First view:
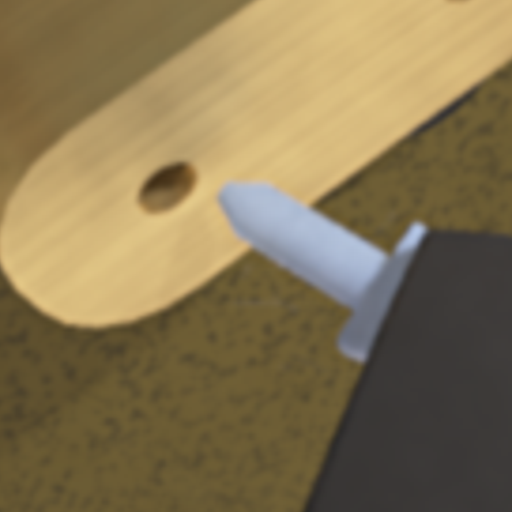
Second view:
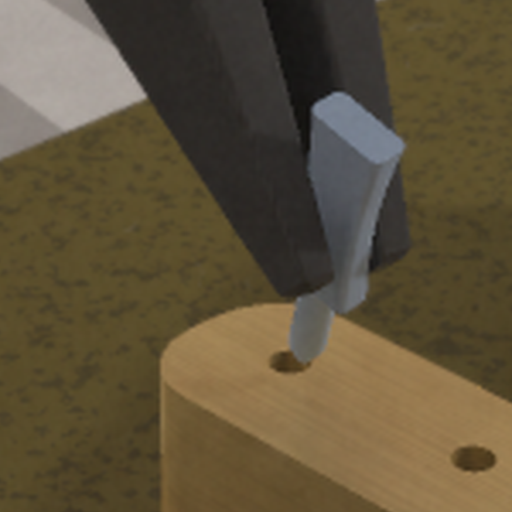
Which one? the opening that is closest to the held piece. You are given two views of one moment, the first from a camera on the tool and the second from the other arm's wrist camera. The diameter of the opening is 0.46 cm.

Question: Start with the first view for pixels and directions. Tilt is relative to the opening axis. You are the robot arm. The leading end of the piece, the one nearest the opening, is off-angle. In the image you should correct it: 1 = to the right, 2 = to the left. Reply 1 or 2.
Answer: 1

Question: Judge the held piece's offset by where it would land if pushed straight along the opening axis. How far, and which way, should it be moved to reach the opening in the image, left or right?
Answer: 3.0 mm left

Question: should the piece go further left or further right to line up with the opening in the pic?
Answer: further left

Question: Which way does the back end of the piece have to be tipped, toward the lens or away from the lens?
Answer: Toward the lens

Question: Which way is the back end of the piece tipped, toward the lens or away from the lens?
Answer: Away from the lens

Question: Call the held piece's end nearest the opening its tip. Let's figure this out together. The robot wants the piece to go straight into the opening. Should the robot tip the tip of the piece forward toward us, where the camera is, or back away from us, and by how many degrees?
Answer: Back away from us, 9 degrees.

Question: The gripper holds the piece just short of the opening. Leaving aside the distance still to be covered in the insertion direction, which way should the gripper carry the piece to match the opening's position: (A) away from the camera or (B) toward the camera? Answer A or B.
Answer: B
